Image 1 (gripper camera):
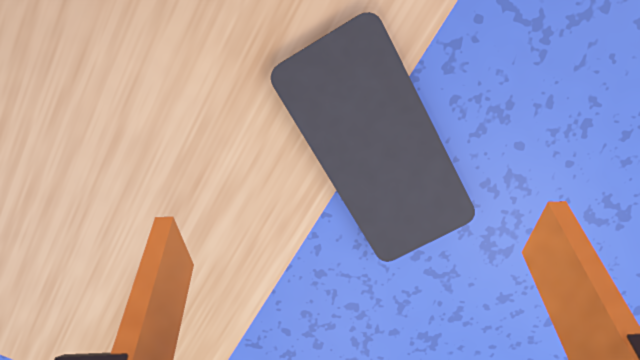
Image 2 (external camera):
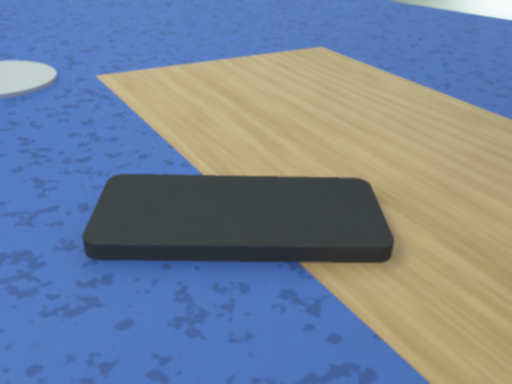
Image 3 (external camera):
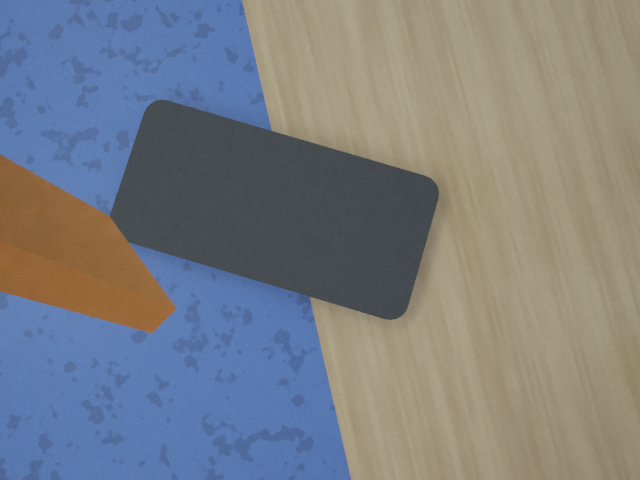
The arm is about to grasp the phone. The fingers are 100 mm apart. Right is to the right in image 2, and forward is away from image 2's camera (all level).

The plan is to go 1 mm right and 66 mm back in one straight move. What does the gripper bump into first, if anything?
Nothing
